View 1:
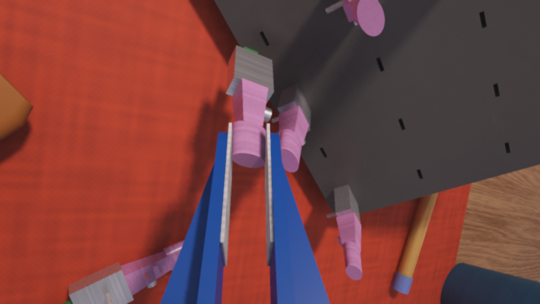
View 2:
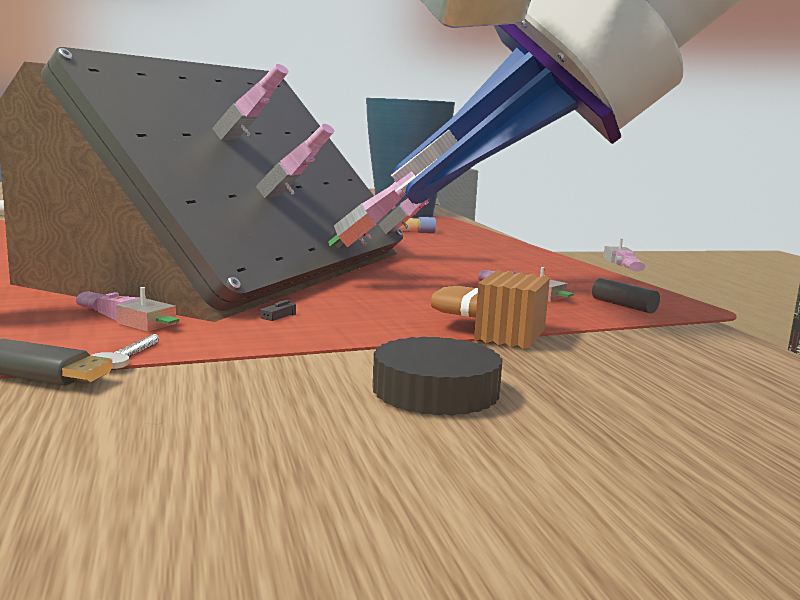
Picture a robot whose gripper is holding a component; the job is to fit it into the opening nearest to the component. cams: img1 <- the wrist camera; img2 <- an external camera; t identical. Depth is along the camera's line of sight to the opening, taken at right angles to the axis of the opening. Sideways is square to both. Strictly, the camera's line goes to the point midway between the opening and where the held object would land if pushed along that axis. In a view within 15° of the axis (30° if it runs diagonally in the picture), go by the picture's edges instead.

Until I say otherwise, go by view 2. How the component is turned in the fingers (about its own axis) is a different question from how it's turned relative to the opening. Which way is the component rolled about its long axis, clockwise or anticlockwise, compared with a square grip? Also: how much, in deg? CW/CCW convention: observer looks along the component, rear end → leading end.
23° clockwise

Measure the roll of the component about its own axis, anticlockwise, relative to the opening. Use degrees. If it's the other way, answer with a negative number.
34

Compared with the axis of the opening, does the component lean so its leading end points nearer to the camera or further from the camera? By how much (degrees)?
19° nearer

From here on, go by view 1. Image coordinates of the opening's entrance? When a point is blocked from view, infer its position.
(264, 38)

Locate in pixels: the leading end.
(250, 50)

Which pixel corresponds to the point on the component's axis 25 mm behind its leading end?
(249, 90)

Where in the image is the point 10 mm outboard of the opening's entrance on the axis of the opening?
(260, 45)

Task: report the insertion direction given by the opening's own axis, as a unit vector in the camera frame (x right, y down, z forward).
[0.13, -0.55, 0.83]

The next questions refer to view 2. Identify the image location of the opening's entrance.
(311, 249)

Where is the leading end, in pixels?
(329, 244)

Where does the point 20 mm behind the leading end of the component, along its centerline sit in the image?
(360, 220)

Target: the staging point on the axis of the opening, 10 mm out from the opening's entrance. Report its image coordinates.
(324, 237)

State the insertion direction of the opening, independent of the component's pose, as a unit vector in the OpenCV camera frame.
[-0.69, 0.57, 0.44]

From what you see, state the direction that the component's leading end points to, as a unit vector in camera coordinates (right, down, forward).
[-0.79, 0.60, 0.13]

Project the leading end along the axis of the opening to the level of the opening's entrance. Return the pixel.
(317, 256)

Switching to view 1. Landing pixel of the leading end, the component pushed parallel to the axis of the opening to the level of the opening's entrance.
(254, 43)
